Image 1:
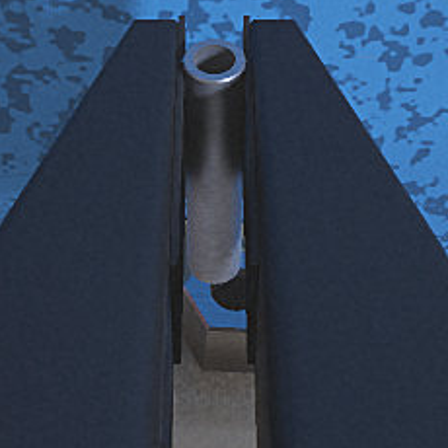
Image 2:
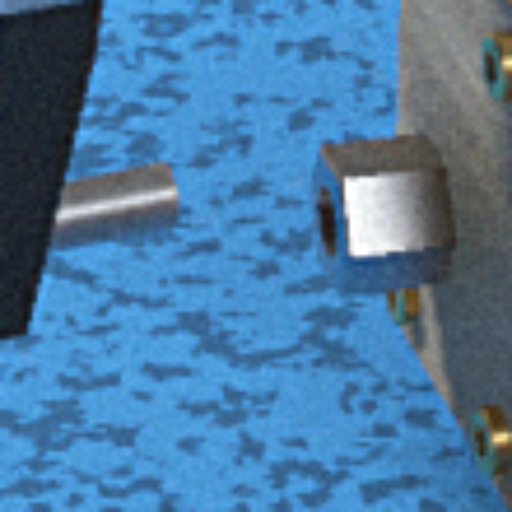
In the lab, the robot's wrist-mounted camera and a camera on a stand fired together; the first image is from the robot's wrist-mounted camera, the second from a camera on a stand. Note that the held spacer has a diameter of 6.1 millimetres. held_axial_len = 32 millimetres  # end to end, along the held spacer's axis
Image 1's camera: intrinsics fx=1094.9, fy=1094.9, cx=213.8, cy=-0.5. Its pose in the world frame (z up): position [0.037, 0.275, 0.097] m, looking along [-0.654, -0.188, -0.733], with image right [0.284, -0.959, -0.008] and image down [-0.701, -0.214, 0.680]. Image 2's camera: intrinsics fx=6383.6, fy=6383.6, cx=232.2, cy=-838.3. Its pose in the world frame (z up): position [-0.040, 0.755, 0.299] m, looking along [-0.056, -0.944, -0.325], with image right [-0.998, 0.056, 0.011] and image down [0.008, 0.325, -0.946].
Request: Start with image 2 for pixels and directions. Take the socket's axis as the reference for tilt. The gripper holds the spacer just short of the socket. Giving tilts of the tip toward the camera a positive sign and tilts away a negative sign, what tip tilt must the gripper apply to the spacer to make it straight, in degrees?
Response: +3°
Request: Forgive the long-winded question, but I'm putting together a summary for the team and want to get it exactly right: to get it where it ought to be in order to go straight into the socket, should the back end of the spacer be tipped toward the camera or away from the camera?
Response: Away
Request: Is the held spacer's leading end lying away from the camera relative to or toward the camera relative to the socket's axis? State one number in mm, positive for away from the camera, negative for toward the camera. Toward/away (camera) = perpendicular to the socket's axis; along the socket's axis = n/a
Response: -6.7
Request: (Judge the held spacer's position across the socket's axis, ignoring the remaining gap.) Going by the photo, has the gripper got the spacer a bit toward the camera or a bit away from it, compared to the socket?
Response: A bit toward the camera, 6.7 mm.
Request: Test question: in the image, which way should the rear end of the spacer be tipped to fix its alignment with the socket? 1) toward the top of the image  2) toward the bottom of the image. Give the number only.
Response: 1
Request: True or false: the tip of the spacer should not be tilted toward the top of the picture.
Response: True
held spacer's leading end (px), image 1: (214, 261)
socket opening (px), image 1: (235, 288)
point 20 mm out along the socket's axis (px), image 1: (250, 193)
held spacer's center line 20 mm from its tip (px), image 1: (214, 143)
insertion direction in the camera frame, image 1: [-0.08, 0.73, 0.68]
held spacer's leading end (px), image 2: (168, 195)
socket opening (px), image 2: (327, 221)
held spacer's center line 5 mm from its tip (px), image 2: (116, 205)
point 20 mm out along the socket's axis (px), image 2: (114, 247)
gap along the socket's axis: 16.0 mm
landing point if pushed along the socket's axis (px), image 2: (340, 174)
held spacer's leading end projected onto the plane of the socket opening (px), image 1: (204, 335)
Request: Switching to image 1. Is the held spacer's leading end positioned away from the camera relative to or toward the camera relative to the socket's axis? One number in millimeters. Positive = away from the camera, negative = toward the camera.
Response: -7.2
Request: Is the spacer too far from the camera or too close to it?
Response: Too close to the camera, by 7.2 mm.
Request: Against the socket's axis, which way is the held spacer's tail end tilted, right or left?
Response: left
